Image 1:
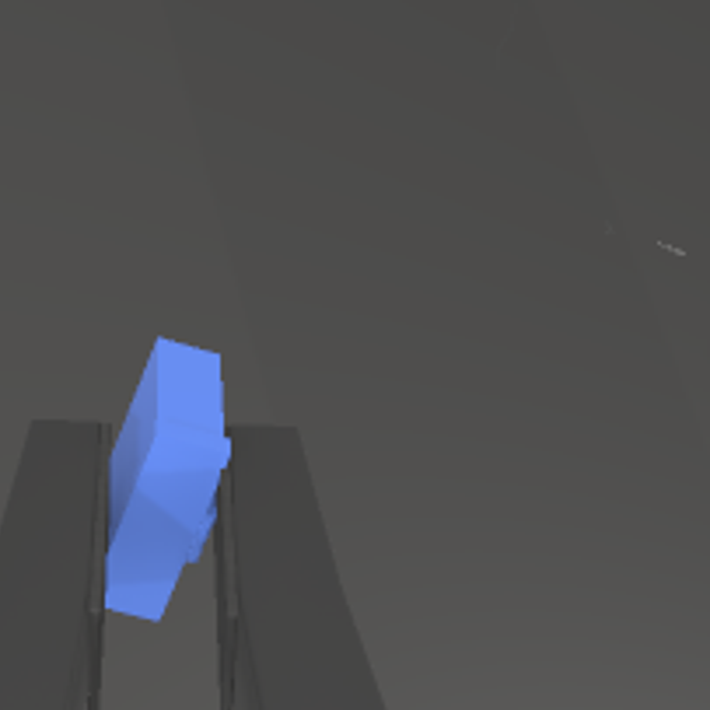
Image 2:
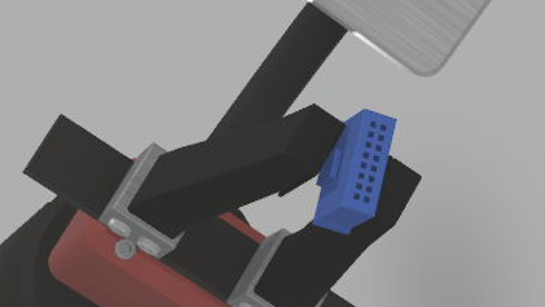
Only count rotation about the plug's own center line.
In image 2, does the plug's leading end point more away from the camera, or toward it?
toward
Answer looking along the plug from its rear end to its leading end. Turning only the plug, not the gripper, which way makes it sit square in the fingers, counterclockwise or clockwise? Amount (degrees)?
counterclockwise, 17°
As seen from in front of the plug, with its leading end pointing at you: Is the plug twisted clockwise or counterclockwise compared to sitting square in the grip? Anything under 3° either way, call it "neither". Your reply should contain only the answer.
counterclockwise
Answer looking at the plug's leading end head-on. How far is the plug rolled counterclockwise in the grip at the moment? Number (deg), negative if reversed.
+17
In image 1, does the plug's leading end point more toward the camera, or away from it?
away
